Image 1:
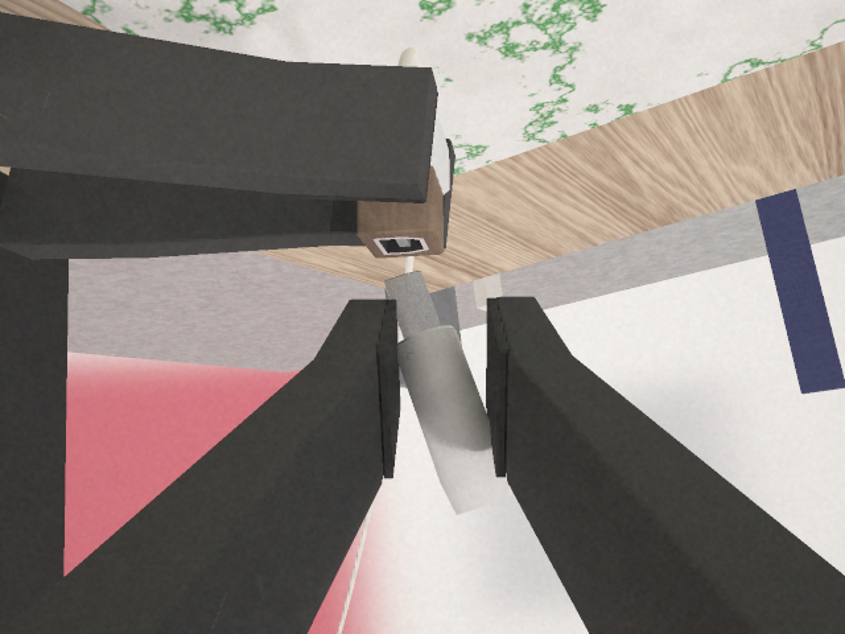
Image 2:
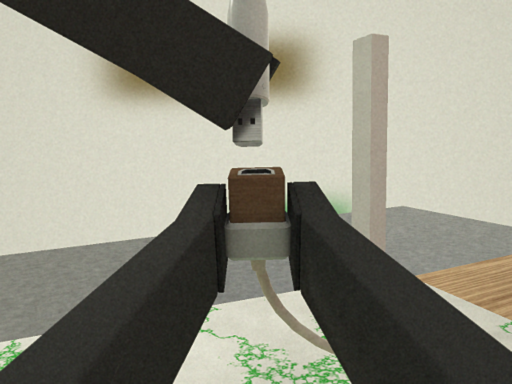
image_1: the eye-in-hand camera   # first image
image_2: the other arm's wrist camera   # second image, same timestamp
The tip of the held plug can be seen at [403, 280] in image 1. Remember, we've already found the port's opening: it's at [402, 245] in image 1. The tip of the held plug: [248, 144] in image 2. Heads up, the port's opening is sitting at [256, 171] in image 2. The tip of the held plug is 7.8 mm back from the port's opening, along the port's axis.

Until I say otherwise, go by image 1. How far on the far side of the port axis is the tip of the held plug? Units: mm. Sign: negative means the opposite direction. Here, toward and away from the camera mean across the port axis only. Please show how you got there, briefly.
Image 1: tip at [403, 280], port at [402, 245]
Image 2: tip at [248, 144], port at [256, 171]
Let g be the gap along the axis, d the offset away from image 1's camera, and s the offset to the right in image 1
s ≈ 0.2 mm
In image 1 it looks 6.7 mm out along the axis: 0.95 g + 0.32 d = 6.7
In image 2 it looks -2.0 mm across the axis (right is positive): 0.98 d + 0.19 s = -2.0
Solving: g = 7.8 mm, d = -2.1 mm
Answer: -2.1

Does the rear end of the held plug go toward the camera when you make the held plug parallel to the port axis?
no

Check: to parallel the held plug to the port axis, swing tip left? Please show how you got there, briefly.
Tip at [403, 280]
30 mm back along its center line: [456, 428]
If it were straight, that would be at [404, 438]
The difference has a component of 52.1 px right
At about 5.46 px/mm, that's 52.1 / 5.46 = 9.5 mm
Its rear end leans asin(9.5 / 30) = 18° that way, so its tip points left
Answer: no

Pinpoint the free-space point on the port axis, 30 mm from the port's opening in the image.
[403, 396]

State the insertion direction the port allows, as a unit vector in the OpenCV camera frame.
[-0.01, -0.98, 0.21]

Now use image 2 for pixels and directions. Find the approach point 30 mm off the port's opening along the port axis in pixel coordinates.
[253, 62]

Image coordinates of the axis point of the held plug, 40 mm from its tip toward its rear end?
[248, 10]

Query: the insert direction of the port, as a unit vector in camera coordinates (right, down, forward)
[0.02, 0.97, 0.23]

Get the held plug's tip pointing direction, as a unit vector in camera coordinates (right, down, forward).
[0.01, 1.00, -0.10]

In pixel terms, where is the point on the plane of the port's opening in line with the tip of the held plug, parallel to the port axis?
[249, 171]

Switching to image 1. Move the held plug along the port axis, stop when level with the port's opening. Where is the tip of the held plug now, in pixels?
[403, 242]
